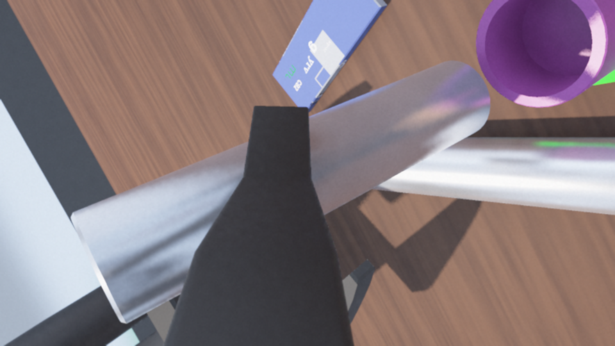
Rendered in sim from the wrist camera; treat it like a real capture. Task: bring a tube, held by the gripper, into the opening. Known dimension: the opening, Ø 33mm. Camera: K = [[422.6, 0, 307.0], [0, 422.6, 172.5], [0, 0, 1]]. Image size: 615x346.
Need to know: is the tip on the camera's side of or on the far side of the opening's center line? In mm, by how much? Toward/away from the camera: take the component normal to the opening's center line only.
far side, 27.8 mm
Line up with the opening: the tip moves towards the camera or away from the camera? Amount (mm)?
towards, 27.8 mm
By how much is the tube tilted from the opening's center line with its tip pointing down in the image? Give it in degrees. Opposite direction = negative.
2
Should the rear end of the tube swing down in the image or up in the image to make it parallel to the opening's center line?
down
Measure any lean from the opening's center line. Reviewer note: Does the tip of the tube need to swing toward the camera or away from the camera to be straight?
The tip needs to swing 2° away from the camera.
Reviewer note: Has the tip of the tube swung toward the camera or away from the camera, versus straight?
The tip has swung 2° toward the camera.
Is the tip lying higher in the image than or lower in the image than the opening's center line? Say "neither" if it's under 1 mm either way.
lower
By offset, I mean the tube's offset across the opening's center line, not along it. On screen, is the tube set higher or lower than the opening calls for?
lower
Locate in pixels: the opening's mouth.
(533,46)
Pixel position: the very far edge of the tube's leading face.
(430,111)
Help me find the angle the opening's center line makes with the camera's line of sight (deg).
29 degrees
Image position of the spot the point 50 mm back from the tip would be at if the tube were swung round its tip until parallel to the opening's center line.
(356,152)
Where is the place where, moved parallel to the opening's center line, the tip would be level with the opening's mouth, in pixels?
(470,91)
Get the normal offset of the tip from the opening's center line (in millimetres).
28.0 mm
